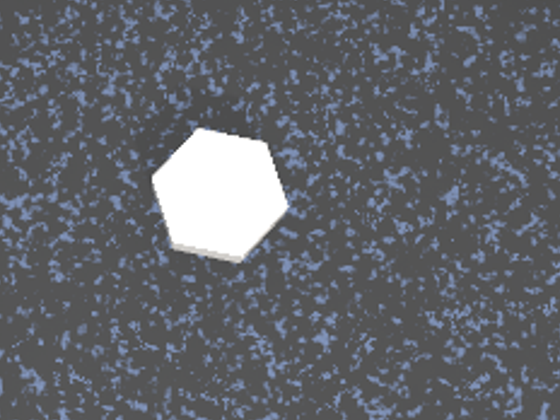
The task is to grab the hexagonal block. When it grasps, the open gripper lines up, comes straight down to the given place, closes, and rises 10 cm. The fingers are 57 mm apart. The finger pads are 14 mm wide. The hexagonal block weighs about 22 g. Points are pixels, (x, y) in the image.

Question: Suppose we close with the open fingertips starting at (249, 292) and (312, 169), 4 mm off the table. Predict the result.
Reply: A finger catches its edge, and pushes it aside.
